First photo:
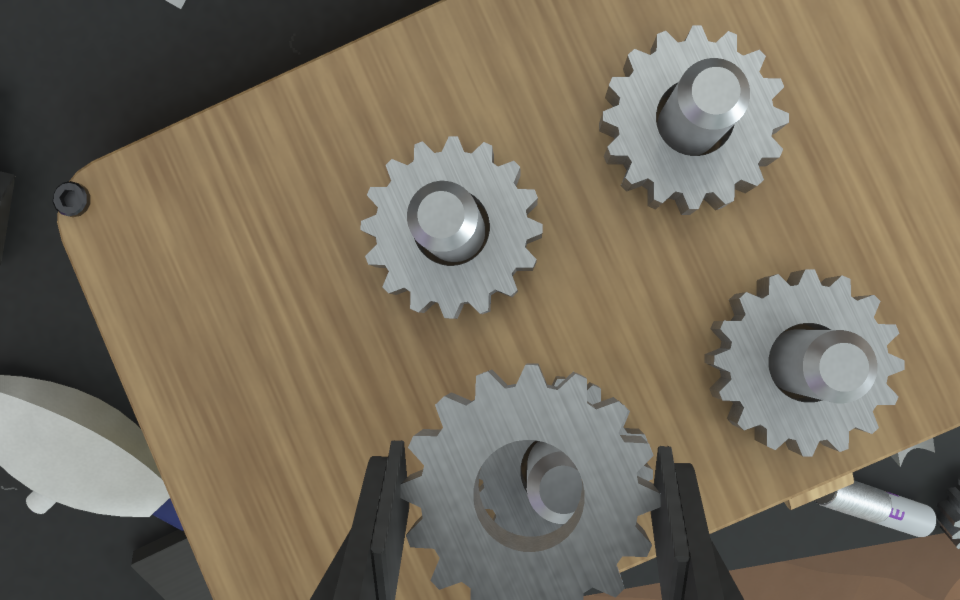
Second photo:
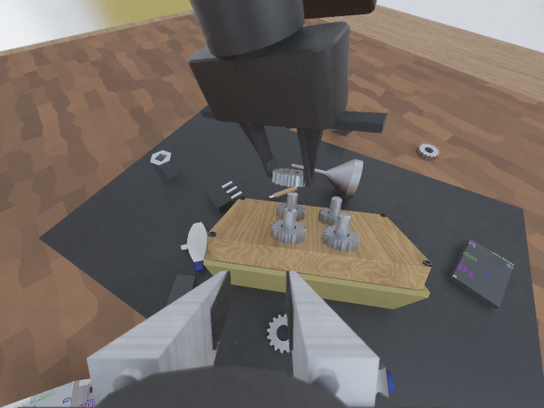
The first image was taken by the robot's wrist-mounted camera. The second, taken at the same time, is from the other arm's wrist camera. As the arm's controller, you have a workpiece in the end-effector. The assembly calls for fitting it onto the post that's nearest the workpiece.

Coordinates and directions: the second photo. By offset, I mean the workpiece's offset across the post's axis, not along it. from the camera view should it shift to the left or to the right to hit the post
to the right
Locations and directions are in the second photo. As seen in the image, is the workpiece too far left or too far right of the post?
Too far left
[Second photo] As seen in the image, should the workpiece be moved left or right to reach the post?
Right
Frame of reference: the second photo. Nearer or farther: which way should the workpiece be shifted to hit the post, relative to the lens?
Nearer
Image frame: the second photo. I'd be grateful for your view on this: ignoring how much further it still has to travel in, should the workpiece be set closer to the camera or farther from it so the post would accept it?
closer
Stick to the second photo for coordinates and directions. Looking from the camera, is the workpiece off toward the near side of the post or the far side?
Far side
